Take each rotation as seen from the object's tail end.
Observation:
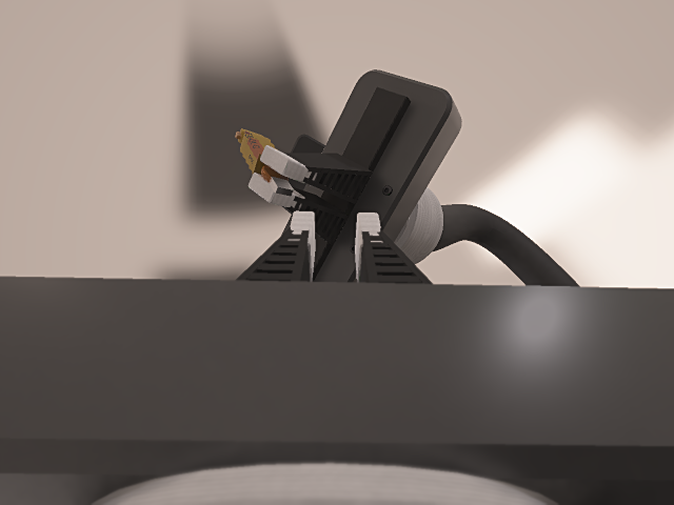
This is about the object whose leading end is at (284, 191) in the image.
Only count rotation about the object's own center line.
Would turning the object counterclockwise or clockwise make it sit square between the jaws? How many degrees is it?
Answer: Counterclockwise, 10°
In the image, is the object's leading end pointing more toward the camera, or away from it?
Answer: Toward
